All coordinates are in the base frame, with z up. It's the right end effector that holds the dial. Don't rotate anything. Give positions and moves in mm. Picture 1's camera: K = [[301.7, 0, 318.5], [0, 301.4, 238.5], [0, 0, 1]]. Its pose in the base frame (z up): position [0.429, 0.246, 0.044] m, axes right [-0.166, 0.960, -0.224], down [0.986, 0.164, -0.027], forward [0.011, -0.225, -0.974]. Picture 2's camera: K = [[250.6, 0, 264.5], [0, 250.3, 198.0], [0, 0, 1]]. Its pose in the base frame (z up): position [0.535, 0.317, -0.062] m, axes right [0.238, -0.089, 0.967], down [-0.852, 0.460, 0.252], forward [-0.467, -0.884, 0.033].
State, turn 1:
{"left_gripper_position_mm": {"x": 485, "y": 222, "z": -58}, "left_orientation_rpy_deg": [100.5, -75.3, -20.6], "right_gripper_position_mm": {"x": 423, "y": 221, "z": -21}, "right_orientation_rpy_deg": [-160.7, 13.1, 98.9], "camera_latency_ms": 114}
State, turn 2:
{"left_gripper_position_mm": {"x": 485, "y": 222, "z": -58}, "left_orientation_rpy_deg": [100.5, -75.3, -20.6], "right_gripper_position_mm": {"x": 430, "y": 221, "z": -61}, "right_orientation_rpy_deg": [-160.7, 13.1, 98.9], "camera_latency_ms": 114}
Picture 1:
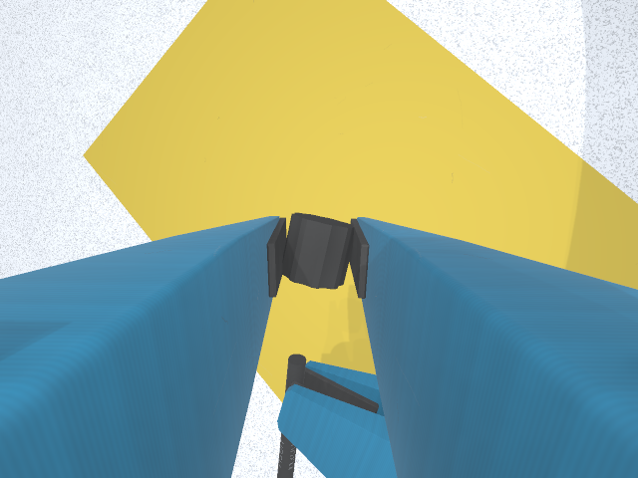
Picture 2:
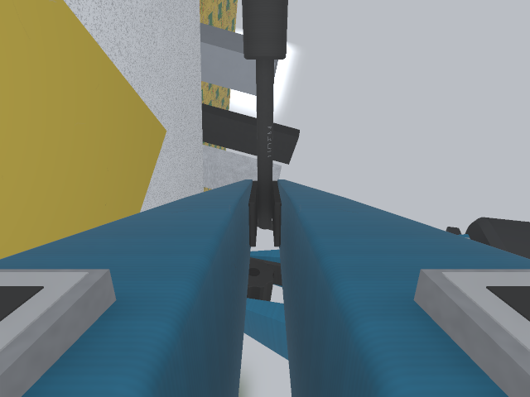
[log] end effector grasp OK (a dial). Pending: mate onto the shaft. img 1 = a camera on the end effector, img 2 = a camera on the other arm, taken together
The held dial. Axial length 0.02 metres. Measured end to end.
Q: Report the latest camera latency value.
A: 114 ms
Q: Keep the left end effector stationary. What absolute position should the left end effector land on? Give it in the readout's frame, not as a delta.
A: {"x": 485, "y": 222, "z": -58}
